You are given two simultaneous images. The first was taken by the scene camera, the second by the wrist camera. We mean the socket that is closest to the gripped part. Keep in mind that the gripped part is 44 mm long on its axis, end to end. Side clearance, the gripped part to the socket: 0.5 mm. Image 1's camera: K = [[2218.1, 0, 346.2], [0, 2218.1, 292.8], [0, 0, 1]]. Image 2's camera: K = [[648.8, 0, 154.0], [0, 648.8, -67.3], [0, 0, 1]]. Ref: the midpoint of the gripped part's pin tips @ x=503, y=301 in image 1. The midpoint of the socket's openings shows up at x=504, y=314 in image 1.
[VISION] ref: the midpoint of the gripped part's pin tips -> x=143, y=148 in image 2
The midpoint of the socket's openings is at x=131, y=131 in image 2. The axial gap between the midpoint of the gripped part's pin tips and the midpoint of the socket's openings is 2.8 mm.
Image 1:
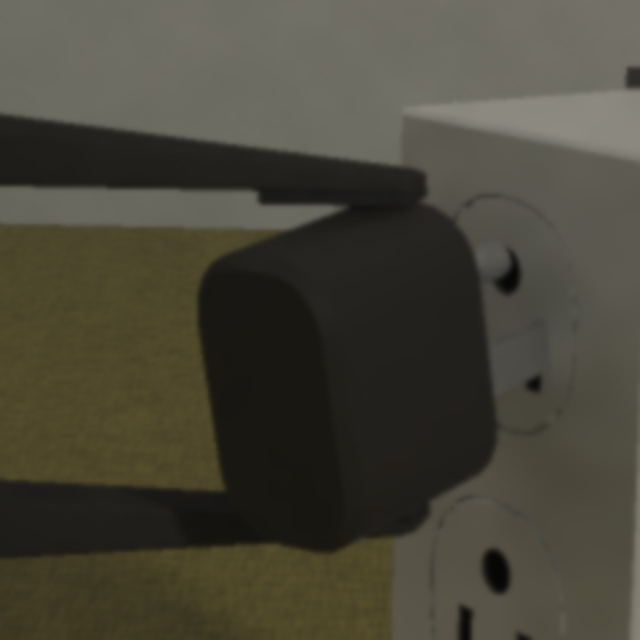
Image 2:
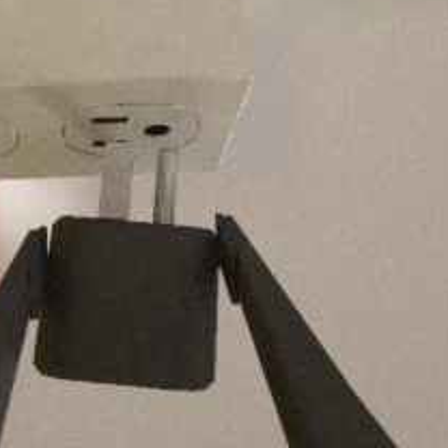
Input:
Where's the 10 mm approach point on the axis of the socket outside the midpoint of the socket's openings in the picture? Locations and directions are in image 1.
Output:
x=443, y=323
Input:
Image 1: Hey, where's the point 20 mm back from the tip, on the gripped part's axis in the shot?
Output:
x=404, y=346
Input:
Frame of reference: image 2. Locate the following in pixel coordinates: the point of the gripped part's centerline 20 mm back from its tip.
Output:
x=135, y=243
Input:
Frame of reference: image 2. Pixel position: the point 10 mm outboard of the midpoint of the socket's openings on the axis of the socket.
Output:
x=133, y=174
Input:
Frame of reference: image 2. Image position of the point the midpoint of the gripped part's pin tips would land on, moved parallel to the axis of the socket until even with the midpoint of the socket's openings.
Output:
x=142, y=136
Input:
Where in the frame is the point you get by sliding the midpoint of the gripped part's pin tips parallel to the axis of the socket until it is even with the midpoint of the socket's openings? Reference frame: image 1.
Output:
x=519, y=298
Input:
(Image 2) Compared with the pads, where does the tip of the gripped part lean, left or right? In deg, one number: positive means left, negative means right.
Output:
-8.4
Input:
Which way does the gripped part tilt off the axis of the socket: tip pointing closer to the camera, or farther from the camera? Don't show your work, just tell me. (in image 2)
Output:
closer
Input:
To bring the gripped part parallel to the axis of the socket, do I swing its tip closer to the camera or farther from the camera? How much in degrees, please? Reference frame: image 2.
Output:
12.9° farther
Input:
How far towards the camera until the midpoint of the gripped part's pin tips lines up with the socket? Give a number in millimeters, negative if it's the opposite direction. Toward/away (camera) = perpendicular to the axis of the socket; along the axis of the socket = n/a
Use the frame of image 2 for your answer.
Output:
3.3
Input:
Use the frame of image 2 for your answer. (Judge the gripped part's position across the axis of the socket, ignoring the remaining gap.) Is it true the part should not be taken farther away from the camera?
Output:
Yes
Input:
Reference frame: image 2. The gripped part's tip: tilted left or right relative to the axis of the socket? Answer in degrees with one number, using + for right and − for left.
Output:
8.6
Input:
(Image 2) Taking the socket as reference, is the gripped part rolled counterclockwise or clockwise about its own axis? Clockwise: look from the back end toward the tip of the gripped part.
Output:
counterclockwise
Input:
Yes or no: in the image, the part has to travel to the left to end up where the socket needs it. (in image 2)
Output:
Yes
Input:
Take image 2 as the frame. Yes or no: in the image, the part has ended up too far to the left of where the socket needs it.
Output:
No
